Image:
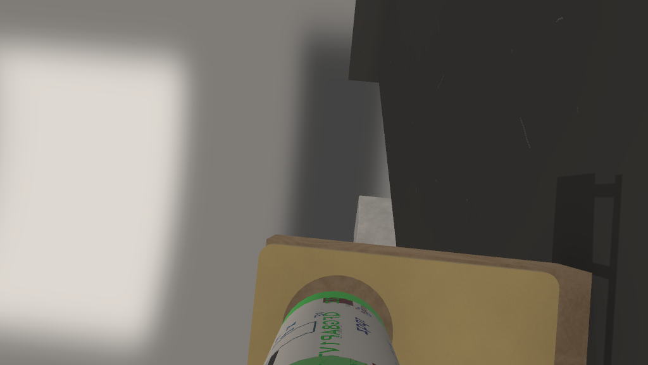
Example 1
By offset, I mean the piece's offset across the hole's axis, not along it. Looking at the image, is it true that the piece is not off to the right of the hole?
Yes
